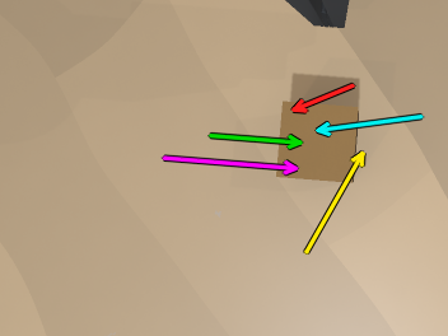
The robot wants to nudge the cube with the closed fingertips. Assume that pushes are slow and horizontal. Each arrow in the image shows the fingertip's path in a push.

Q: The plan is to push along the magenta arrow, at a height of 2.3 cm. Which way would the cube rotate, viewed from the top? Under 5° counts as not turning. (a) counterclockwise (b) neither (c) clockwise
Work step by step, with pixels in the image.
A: The push goes from (164, 158) to (295, 168).
In the image, it goes mostly right.
The center of mass is at (320, 144).
The push's line passes below the center of mass.
Pushing right, below the center of mass, turns it counterclockwise.
Answer: a
